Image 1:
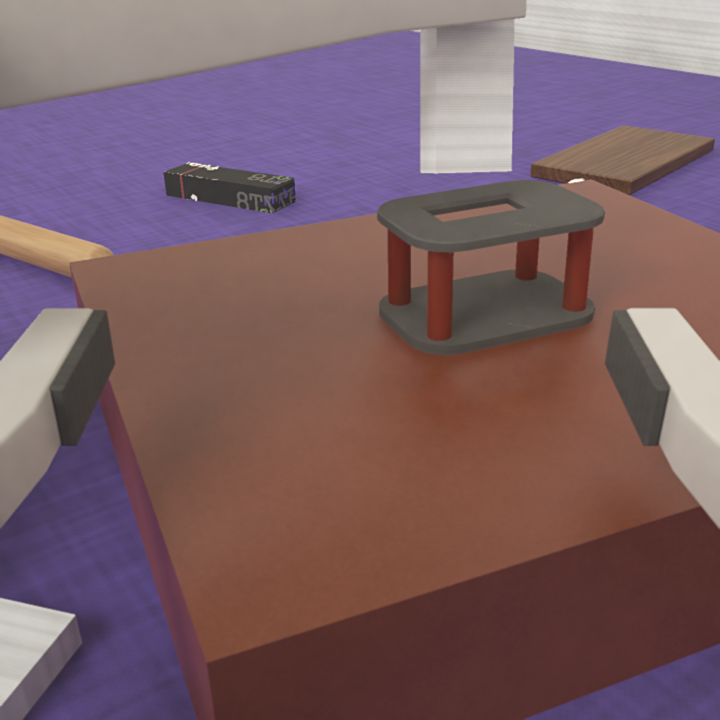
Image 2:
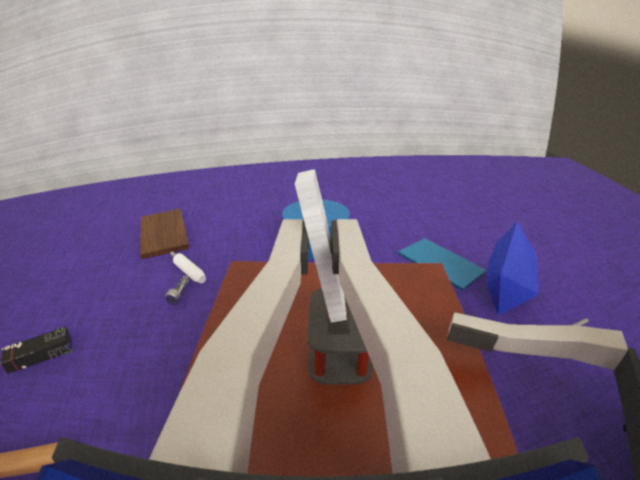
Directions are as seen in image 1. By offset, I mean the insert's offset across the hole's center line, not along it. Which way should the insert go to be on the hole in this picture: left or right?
right
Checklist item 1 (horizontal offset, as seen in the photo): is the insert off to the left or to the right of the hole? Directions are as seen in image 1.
Left
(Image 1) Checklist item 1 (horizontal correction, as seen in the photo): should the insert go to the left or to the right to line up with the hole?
Right
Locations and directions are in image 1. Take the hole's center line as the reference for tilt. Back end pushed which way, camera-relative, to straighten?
Toward the camera.
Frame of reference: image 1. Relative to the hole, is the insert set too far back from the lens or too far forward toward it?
Too far forward toward the lens, 1 mm.
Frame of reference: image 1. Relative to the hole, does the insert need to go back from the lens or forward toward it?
Back from the lens, 1 mm.
